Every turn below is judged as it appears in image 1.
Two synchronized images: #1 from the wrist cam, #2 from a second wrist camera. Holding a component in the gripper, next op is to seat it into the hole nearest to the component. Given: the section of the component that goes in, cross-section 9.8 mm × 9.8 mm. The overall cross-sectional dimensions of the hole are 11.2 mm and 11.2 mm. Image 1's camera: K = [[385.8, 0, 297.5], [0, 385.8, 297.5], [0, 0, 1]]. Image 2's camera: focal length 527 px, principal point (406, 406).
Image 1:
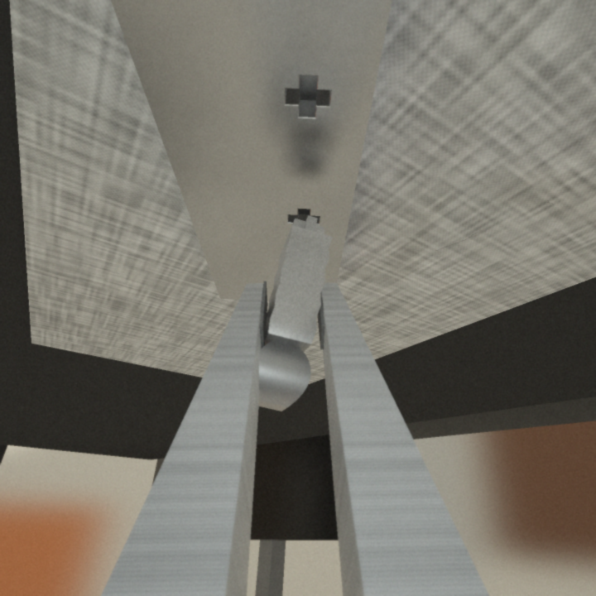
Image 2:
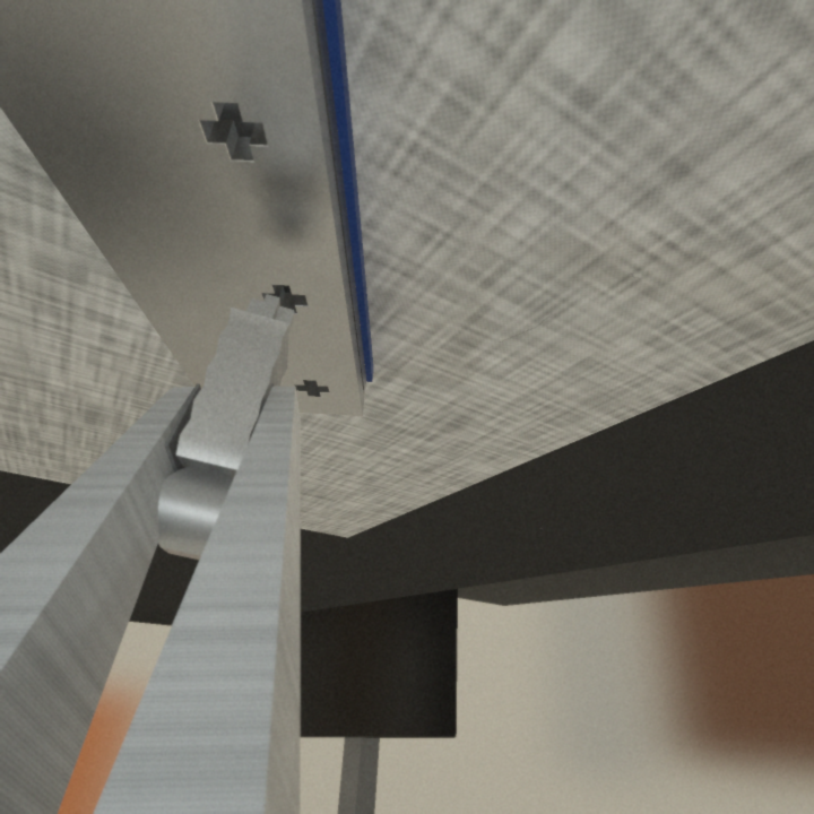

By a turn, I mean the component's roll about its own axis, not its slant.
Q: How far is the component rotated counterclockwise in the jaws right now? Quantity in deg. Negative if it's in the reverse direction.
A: -13
